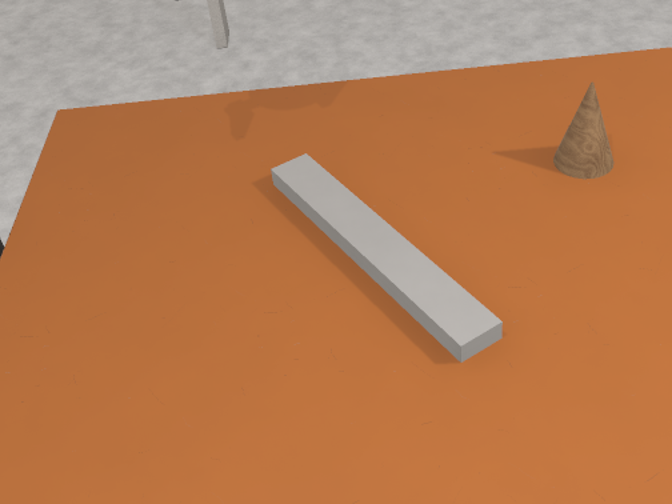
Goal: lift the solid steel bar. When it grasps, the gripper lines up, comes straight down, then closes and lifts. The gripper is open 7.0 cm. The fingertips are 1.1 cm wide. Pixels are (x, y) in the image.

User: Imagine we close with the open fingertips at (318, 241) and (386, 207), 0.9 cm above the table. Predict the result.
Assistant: It swings in the fingers, since they grip too far from its center of mass.
